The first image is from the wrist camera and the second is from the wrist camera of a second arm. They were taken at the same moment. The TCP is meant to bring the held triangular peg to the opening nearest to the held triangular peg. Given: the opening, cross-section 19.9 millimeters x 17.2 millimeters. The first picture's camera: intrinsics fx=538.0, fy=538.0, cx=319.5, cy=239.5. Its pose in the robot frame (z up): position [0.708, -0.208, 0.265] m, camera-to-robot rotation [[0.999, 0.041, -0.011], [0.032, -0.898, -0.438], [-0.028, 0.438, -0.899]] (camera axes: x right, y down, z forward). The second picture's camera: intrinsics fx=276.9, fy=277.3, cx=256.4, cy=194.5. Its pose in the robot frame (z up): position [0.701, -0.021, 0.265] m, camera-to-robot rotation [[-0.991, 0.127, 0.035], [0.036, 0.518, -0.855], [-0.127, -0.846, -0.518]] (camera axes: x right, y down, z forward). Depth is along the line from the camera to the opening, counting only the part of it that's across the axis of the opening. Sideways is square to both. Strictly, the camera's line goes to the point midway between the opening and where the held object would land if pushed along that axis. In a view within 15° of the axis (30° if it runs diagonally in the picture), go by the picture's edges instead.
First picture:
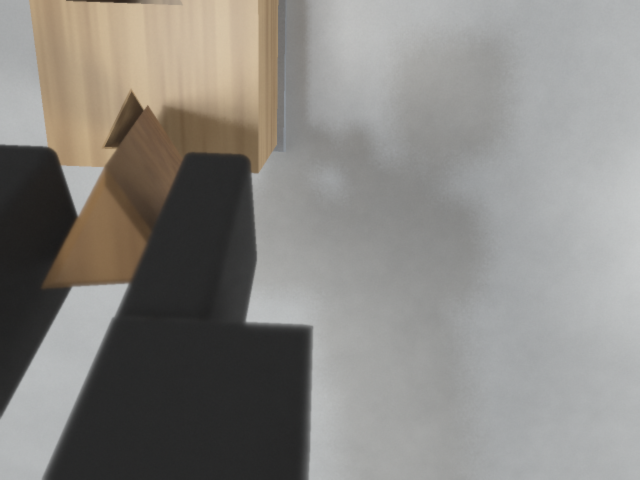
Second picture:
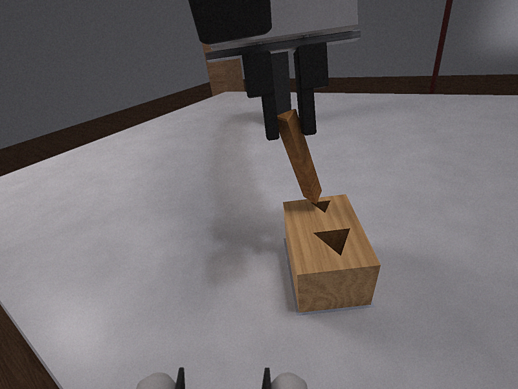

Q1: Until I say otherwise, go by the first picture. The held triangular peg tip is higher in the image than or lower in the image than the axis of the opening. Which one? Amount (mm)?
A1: Lower, 5 mm
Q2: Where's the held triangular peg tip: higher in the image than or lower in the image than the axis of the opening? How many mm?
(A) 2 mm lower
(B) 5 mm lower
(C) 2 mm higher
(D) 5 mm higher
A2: B
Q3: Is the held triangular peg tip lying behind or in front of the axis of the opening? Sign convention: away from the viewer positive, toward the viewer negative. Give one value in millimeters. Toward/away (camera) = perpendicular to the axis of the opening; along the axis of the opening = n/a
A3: -6
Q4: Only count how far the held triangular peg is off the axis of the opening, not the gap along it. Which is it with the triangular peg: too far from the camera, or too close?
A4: Too close to the camera, 6 mm.
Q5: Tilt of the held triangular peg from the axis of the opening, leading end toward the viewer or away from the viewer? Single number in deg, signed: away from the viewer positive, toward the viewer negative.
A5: 14
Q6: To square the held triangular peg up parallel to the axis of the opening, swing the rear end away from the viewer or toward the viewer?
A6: Away
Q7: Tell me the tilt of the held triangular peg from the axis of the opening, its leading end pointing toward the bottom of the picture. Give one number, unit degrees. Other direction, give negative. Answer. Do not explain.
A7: -6
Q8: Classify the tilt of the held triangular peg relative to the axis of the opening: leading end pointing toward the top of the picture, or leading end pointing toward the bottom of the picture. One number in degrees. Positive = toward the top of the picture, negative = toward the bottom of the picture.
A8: 6
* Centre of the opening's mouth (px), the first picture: (134, 129)
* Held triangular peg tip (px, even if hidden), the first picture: (150, 143)
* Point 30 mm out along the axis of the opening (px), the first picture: (92, 145)
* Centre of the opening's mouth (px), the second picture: (322, 204)
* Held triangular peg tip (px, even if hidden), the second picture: (314, 198)
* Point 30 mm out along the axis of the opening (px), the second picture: (323, 180)
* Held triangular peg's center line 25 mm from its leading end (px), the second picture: (307, 179)
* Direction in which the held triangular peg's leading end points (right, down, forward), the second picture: [0.37, 0.71, 0.59]
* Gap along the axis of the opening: 8 mm
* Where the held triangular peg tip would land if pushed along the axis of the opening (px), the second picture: (314, 204)
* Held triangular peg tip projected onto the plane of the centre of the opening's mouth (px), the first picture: (159, 139)
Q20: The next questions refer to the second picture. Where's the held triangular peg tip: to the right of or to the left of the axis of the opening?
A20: Left
